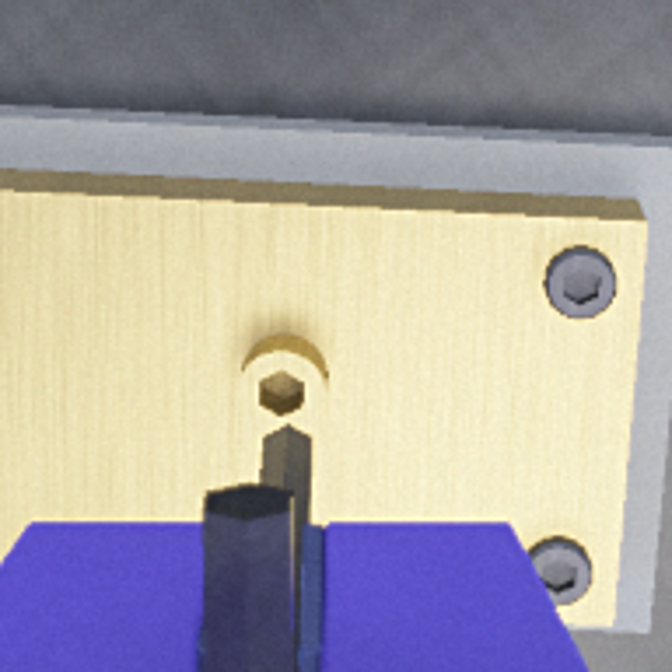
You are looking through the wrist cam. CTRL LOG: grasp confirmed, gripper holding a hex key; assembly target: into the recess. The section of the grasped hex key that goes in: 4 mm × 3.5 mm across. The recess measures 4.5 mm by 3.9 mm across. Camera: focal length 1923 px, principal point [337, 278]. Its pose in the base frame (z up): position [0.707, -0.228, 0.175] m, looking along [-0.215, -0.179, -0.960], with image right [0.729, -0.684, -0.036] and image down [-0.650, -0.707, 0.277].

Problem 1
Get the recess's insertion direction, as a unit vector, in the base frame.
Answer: [0.00, 0.00, -1.00]

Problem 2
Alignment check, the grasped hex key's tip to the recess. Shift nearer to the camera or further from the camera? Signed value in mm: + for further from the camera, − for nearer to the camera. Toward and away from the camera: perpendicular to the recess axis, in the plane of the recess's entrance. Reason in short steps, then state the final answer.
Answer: Tip at [288, 448], recess at [281, 393]
Gap along the axis ≈ 28.6 mm
Pushed straight in, it lands at [308, 327]
Its miss has a component of 69.9 px nearer to the camera
Scale that way ≈ 11.04 px/mm
Offset = 69.9 / 11.04 = 6.3 mm
Final answer: 6.3

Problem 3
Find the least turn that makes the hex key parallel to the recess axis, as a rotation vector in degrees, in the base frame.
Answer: [-1, -1, 0]

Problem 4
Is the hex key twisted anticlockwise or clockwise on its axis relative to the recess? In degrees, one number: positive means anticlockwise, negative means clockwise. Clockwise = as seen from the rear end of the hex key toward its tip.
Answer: 2

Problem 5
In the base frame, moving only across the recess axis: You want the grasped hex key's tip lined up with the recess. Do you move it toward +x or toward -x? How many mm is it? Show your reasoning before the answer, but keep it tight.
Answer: Move to the right ≈ -1.3 mm, along [0.60, -0.80, 0.00]
Move further from the camera ≈ 6.3 mm, along [-0.80, -0.60, 0.00]
x: -1.3 × 0.6 + 6.3 × -0.8 = -5.8 mm
Final answer: -x, 5.8 mm

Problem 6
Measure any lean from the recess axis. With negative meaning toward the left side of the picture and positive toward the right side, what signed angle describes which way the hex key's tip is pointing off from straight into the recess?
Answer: -2°

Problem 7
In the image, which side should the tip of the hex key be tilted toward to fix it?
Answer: Right
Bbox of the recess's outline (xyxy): [258, 370, 304, 416]
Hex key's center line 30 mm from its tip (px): [275, 642]
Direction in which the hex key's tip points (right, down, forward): [0.00, -0.28, 0.96]
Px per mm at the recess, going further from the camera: 10.9
